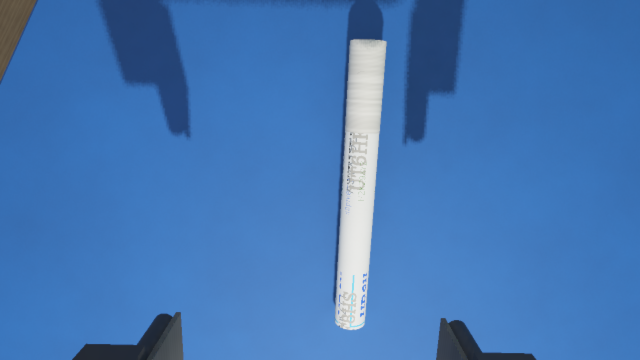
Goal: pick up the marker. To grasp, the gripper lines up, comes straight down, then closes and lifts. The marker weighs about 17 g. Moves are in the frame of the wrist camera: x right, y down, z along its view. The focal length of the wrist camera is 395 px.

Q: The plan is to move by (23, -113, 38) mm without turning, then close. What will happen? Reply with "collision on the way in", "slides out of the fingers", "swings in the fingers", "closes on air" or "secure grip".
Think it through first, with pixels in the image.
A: Open fingertips: (261, 57) and (462, 63)
Their height above the table: 5 mm
Way in: clear.
The fingers overlap it by 11 mm from their tips.
Width at the pads: 16 mm
Once gripped, the pads press on it head-on.
Weight: about 17 g
Center of mass: (358, 192), 62 mm horizontally from the middle of where it's gripped
The pads can hold that.
Answer: secure grip

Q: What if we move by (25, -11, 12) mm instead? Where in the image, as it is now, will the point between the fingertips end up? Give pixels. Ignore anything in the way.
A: (374, 300)

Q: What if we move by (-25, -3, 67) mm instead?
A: (265, 284)

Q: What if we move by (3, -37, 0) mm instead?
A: (320, 238)

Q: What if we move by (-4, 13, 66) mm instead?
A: (306, 314)
